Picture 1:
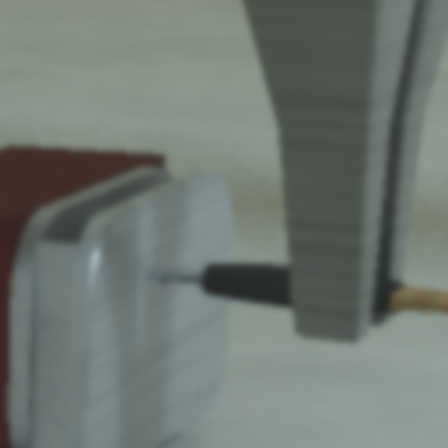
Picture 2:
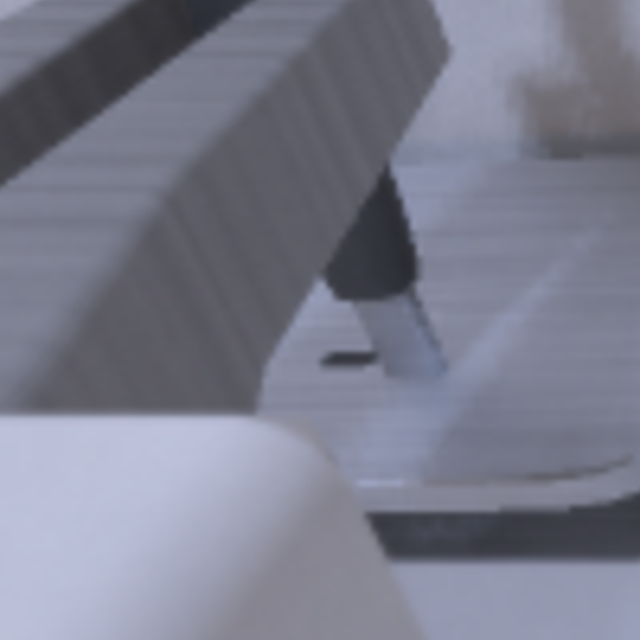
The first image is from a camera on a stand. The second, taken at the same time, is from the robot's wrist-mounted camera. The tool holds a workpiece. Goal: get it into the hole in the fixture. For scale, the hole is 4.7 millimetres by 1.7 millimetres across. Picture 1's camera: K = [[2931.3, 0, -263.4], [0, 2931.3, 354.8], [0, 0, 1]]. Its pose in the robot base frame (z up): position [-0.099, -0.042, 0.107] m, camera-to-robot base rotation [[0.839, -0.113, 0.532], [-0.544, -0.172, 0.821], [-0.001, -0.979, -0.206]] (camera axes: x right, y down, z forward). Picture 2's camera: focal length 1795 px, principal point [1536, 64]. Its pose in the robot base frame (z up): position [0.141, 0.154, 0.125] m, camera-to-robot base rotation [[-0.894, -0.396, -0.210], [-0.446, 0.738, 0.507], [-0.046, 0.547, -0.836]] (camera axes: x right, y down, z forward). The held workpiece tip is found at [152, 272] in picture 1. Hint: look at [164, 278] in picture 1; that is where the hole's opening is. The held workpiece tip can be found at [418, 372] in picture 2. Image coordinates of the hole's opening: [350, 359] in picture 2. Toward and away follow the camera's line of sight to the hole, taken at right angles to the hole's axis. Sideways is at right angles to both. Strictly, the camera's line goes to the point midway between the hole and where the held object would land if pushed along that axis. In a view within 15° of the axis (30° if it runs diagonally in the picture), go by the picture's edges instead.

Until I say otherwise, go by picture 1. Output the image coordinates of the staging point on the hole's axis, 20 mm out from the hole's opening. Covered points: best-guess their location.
[298, 289]
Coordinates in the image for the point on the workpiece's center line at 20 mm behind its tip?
[285, 286]
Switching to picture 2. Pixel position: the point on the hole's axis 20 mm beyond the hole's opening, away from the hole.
[221, 140]
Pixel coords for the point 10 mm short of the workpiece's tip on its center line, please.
[369, 265]
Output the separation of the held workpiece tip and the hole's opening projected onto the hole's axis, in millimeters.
0.3
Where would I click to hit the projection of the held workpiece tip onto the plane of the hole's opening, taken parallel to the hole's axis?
[420, 376]
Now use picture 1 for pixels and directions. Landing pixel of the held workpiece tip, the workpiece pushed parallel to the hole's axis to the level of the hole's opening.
[150, 272]
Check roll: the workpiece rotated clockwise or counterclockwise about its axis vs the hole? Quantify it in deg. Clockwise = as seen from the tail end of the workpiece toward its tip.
Can't tell exactly from this view: somewhere between 7 degrees clockwise and 24 degrees counterclockwise. A closer look or another angle would help.
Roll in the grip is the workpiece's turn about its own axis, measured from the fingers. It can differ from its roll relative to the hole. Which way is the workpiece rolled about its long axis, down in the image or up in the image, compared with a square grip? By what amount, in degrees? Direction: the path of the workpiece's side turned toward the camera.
Hard to tell from this view: somewhere between 10 degrees up and 20 degrees down. I'd look again from closer, or from another side.
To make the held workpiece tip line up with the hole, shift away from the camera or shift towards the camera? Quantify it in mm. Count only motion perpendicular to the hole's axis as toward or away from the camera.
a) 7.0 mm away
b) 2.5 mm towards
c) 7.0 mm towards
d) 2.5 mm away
a
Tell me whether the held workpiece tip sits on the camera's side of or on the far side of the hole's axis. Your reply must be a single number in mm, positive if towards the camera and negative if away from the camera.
7.0
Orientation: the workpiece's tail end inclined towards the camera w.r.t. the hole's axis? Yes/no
yes
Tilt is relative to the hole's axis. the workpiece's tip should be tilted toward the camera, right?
yes
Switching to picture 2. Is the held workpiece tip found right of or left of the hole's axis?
right
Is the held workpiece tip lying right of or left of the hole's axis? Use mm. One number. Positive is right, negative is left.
3.2
